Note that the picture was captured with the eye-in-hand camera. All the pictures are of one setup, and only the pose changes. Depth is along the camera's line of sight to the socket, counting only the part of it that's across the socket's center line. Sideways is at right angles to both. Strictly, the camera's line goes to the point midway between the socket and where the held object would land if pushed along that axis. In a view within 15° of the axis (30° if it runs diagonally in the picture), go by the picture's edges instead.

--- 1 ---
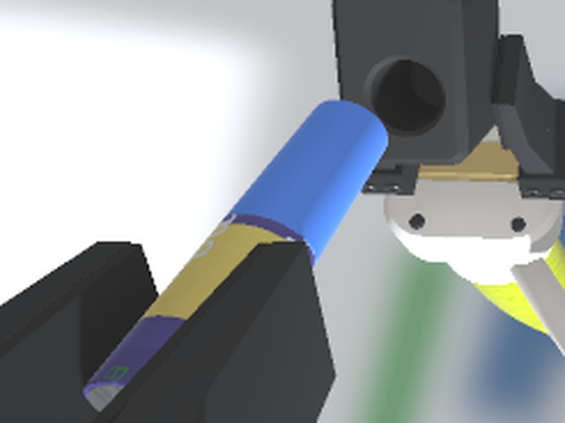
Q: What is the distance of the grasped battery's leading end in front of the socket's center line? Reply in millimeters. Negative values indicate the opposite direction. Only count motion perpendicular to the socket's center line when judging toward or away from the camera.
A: -3.5
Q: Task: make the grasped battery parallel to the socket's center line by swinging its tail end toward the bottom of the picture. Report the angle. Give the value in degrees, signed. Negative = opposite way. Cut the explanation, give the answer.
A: -20
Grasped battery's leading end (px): (350, 129)
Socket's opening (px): (404, 96)

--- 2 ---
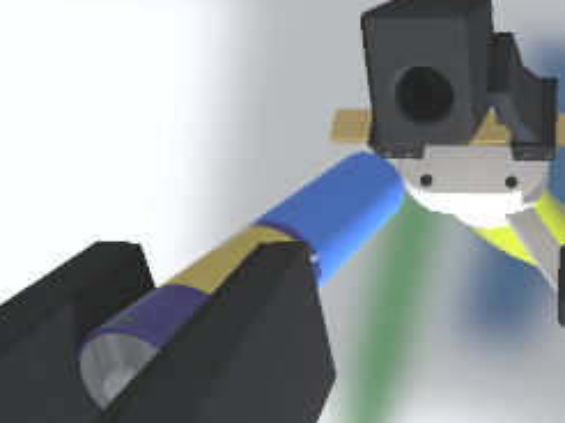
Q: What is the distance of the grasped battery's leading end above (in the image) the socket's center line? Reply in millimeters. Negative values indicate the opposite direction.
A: -2.9
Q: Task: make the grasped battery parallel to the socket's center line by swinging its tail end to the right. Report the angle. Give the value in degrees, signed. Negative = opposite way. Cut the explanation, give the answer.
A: 8
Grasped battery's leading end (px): (370, 185)
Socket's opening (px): (422, 95)

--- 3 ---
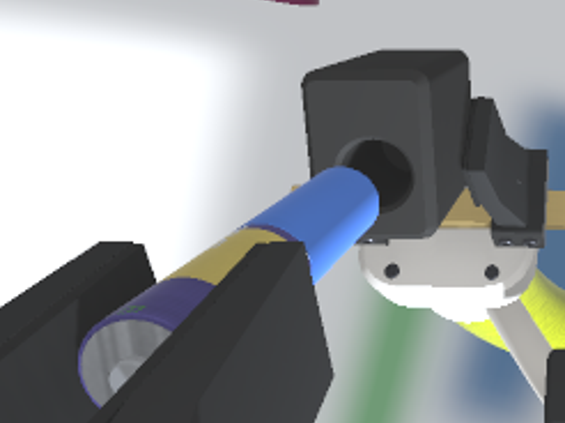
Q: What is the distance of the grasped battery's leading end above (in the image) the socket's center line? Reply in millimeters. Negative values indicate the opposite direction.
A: 0.0
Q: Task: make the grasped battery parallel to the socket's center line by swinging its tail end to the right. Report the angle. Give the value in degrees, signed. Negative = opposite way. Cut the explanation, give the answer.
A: 0
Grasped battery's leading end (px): (344, 200)
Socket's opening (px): (374, 175)

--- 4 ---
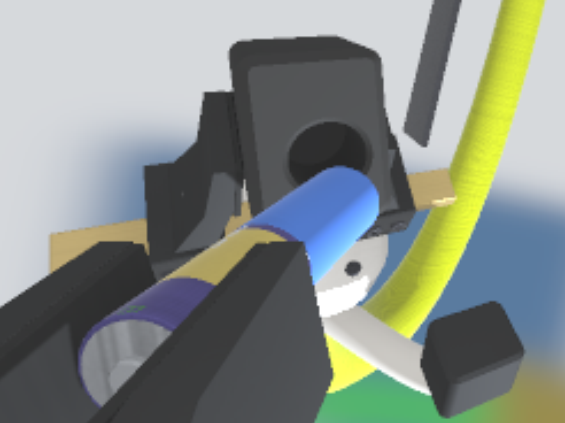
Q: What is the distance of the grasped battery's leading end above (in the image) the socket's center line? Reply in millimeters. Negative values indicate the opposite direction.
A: -4.5
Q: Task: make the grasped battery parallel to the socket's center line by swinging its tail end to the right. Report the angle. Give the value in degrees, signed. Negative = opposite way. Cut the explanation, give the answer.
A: 35
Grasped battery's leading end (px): (344, 200)
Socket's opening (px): (329, 158)
